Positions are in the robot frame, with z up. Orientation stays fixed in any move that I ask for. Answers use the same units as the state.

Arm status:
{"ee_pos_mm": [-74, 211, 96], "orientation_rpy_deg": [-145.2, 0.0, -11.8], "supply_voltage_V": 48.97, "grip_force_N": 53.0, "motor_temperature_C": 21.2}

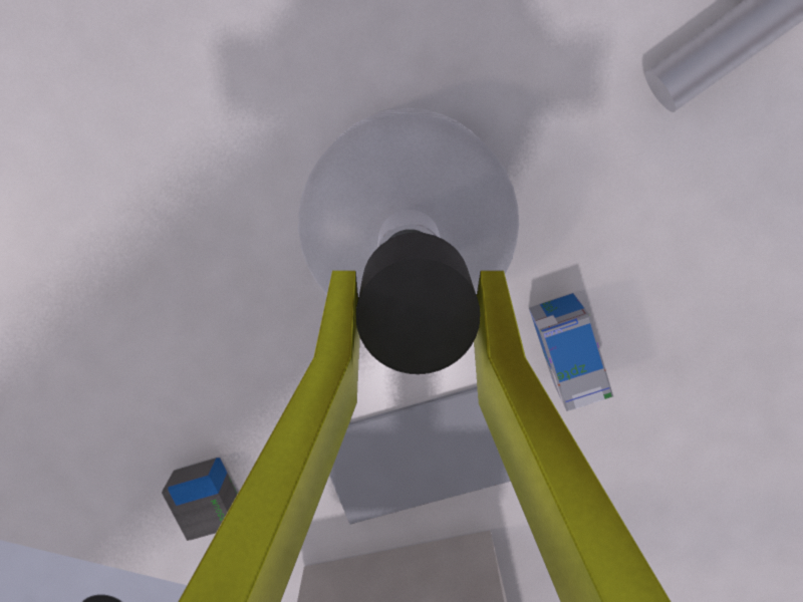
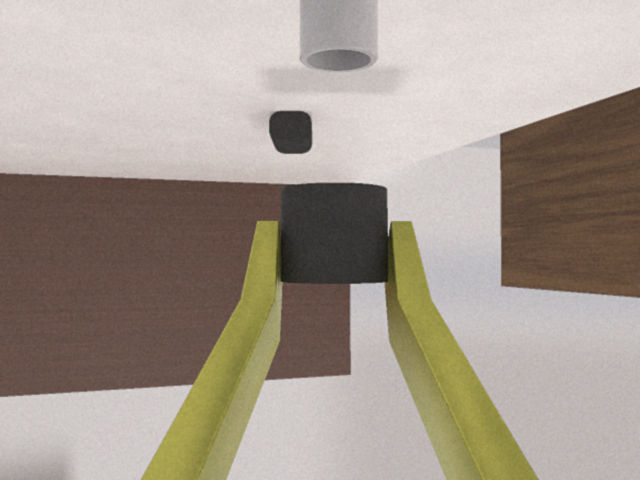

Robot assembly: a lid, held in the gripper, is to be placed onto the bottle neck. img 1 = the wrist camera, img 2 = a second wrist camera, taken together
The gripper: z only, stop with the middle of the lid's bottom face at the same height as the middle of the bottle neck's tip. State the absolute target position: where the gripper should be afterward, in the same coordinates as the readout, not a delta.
[-74, 211, 69]
